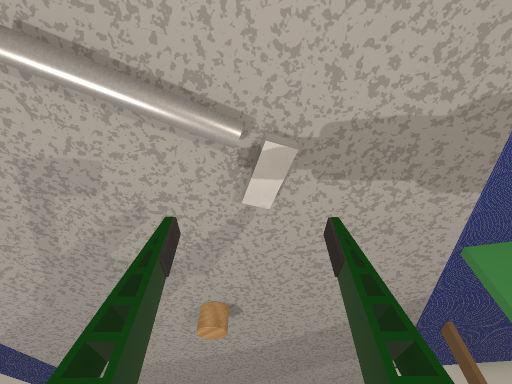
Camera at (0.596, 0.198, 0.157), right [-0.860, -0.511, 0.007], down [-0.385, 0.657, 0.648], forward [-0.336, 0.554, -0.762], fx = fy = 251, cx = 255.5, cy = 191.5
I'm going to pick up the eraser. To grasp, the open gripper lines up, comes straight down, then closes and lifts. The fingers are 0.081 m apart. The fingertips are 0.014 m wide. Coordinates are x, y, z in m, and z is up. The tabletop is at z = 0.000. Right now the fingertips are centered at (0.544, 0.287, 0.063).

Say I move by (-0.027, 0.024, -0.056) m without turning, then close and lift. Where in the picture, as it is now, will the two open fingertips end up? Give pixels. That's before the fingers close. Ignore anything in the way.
(217, 202) and (317, 202)

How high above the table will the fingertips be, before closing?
0.008 m

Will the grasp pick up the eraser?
Yes

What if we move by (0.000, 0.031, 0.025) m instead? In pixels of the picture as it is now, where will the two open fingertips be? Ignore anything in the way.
(148, 292) and (297, 292)

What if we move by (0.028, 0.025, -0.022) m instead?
(131, 206) and (258, 207)

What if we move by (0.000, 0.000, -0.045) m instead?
(193, 175) and (311, 176)

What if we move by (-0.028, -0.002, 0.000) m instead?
(225, 240) and (363, 240)
